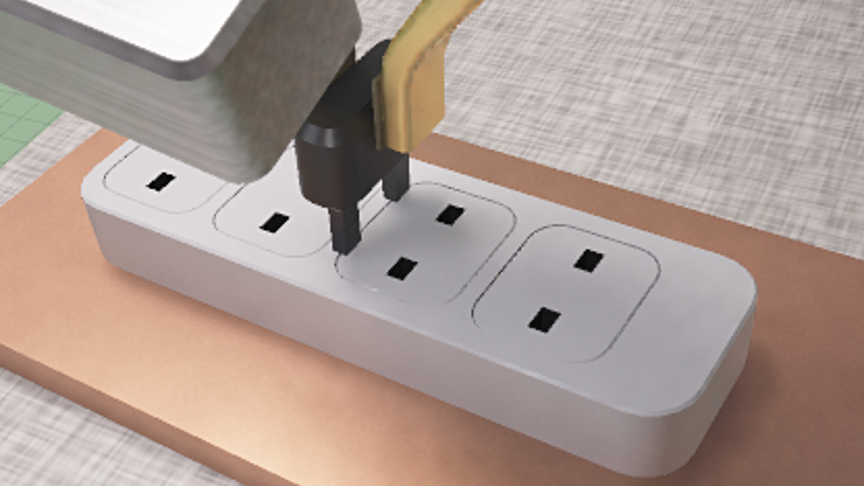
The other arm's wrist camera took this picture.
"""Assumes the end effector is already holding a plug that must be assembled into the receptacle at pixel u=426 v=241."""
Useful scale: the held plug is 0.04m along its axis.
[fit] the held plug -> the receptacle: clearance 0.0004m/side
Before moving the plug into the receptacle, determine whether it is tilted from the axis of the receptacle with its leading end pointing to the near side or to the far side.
far side

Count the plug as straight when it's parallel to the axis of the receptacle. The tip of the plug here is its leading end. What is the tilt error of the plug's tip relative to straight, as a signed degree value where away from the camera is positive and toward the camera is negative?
+3°

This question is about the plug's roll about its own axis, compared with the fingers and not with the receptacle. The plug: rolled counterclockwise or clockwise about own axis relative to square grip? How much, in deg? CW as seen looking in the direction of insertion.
0°

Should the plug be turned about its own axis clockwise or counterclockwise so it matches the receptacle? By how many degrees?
0°

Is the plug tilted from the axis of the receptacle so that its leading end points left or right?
left

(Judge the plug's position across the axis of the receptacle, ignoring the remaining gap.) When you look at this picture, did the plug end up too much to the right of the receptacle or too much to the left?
left

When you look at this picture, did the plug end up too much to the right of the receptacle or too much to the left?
left

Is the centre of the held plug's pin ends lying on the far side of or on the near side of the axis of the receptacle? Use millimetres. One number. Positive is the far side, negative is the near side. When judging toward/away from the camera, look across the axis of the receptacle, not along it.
9.0

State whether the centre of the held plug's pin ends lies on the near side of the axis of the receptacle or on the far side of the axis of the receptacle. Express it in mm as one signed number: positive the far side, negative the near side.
9.0
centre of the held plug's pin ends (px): (372, 220)
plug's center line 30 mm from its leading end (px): (365, 119)
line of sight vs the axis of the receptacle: 50°
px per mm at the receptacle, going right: 4.2
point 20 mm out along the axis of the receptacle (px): (420, 173)
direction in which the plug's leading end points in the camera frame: [0.03, 0.66, 0.75]

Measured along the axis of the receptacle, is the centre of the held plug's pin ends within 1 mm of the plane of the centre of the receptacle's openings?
yes
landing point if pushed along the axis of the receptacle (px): (372, 222)
